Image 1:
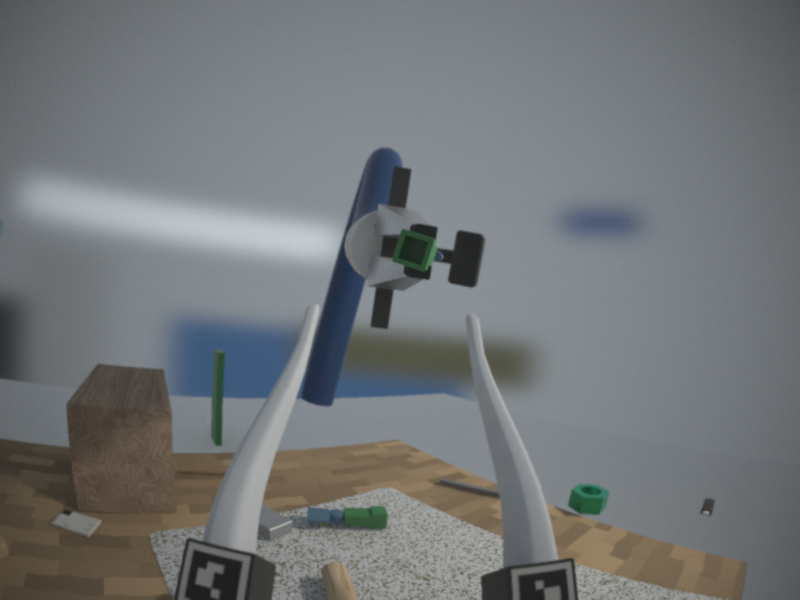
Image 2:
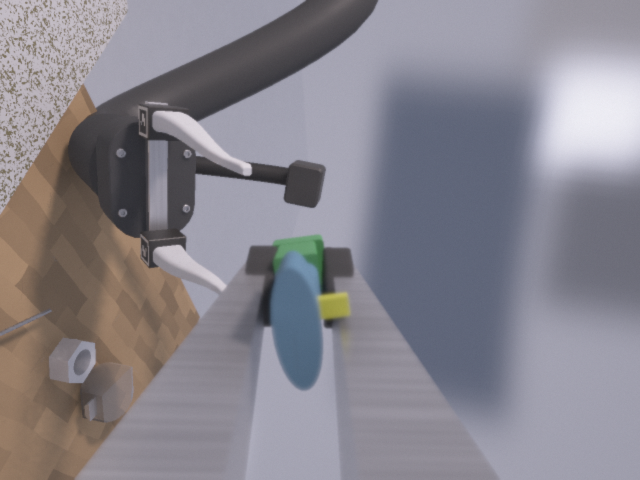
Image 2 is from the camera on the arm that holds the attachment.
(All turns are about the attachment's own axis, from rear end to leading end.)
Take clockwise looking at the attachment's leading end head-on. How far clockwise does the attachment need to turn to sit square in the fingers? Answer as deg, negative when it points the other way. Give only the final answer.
-9
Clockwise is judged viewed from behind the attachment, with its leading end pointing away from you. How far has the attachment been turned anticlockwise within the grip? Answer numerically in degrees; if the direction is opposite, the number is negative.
9
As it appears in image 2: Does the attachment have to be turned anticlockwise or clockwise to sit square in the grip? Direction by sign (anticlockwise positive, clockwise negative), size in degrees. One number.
-9
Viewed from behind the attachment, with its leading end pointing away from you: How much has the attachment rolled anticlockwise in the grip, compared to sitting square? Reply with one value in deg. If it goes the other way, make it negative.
9
